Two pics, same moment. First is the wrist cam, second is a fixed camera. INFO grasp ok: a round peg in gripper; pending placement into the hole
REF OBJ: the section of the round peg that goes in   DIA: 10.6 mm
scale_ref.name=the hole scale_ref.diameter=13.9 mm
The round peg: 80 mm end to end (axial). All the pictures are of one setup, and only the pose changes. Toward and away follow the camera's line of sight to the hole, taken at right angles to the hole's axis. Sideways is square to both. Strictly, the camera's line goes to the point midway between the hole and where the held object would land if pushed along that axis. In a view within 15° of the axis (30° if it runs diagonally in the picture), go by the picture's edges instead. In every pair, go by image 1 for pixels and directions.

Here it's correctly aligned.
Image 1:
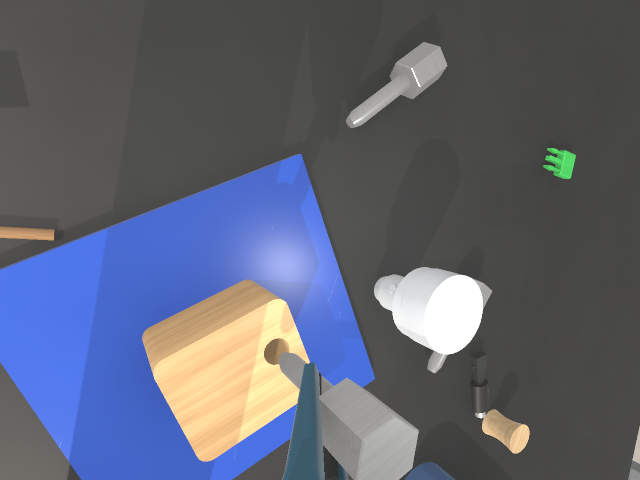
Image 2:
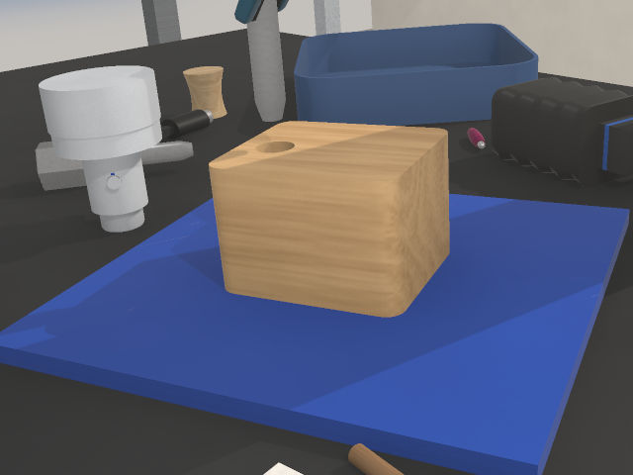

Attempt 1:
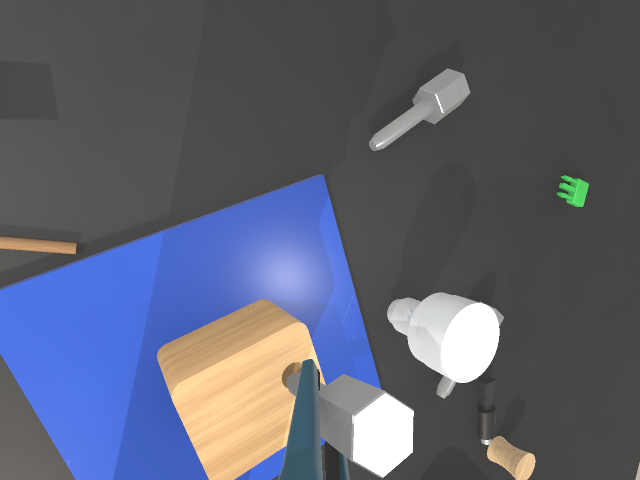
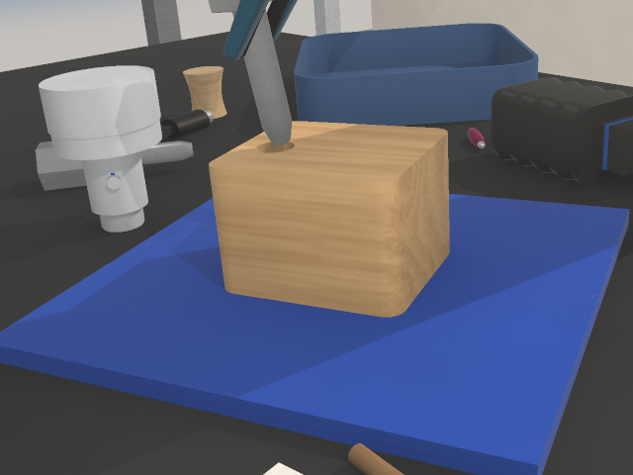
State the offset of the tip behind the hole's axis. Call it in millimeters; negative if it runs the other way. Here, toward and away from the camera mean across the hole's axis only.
0.0
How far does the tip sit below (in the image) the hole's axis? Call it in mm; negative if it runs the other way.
2.3
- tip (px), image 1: (293, 381)
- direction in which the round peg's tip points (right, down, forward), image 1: [-0.42, 0.09, 0.90]
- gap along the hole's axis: 2.4 mm

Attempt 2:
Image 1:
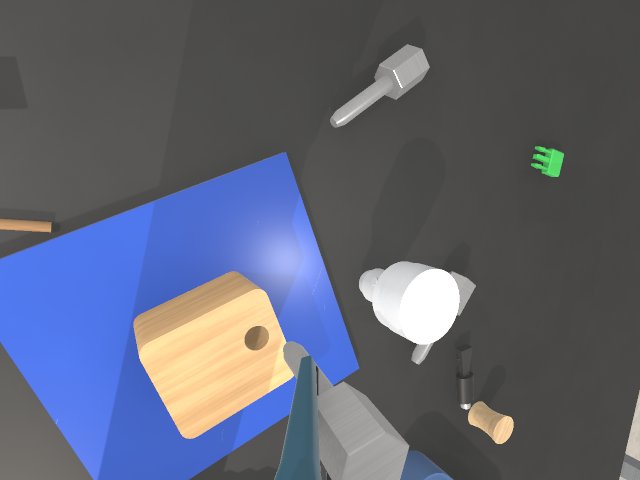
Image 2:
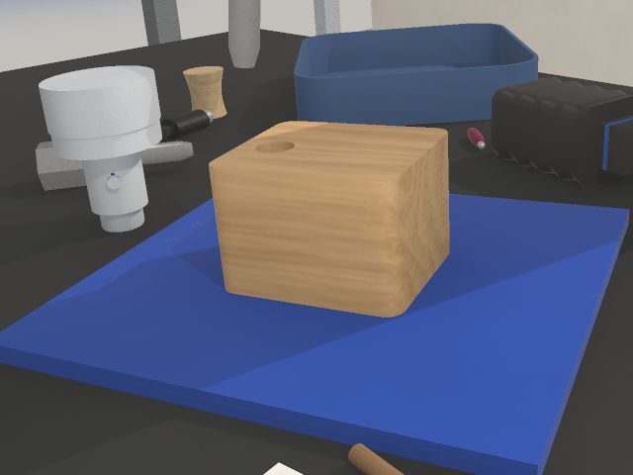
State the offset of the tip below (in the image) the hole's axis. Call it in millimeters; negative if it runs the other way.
-4.2
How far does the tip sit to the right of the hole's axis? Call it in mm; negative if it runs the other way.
7.1
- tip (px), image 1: (289, 347)
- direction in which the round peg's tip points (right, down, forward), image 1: [-0.40, -0.26, 0.88]
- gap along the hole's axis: 28.5 mm
